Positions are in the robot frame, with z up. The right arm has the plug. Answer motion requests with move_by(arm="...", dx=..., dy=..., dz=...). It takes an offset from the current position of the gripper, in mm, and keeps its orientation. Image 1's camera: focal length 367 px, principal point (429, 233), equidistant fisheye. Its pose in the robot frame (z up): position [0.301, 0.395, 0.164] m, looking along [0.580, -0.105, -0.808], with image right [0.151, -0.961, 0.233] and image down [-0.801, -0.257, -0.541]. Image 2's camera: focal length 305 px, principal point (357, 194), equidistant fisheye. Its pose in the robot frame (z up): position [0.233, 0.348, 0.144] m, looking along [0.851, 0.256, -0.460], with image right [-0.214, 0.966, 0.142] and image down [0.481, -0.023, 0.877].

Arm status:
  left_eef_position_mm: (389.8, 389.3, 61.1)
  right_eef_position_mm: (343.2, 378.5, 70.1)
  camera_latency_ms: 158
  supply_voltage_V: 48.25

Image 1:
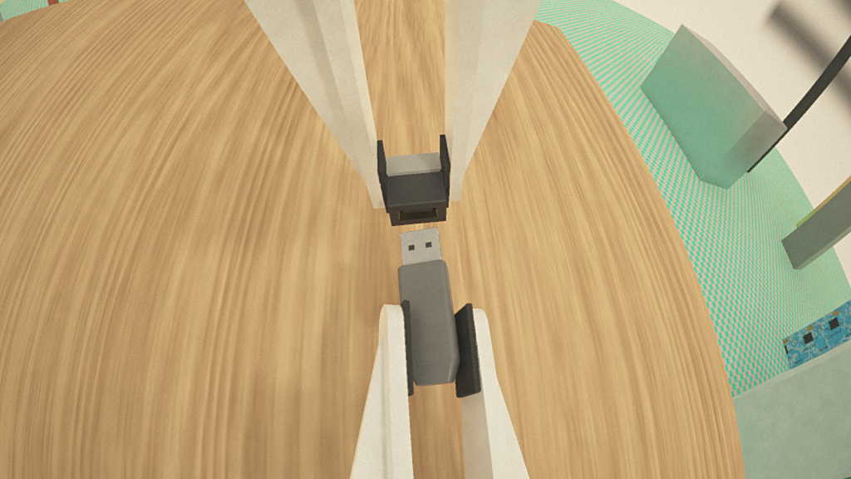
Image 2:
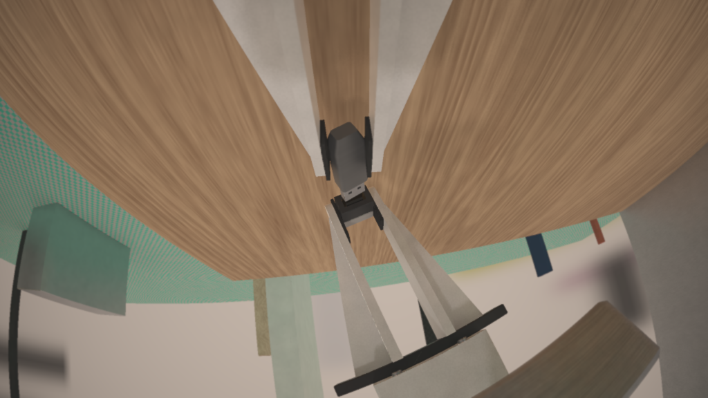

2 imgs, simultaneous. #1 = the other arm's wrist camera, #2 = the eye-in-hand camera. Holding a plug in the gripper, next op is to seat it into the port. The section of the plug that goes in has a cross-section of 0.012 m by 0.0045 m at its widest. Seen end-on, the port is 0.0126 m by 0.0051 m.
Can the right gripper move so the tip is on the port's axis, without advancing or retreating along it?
move_by(arm="right", dx=0.0, dy=0.0, dz=-0.1)
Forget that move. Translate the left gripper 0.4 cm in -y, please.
move_by(arm="left", dx=0.0, dy=-4.0, dz=0.0)
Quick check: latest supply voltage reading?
48.25 V
